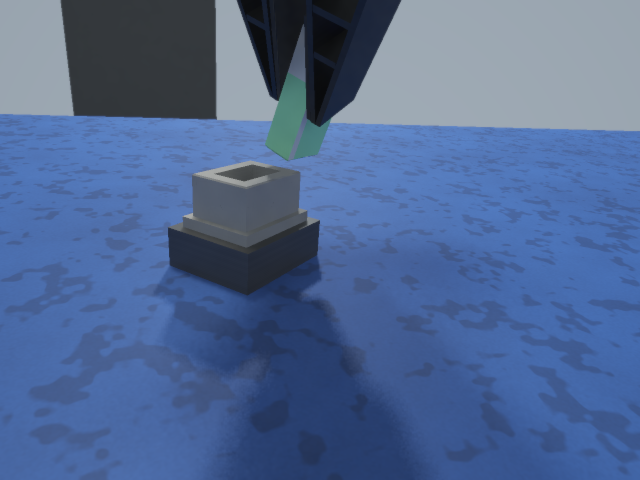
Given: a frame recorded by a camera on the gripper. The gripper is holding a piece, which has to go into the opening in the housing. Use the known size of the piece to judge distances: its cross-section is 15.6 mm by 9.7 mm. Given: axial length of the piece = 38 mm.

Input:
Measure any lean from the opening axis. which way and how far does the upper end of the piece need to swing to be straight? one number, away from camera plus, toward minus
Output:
+12°

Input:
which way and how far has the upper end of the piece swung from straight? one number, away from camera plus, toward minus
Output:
-12°

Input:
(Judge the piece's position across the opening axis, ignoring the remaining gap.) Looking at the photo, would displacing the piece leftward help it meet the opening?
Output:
Yes

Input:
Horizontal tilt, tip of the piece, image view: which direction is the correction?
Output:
Right

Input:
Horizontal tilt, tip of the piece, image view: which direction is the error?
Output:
Left

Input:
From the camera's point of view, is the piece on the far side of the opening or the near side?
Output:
The far side

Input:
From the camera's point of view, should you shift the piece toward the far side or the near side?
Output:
The near side

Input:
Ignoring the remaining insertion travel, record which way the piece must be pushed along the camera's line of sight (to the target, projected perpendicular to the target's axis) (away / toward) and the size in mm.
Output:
Toward, 16.6 mm
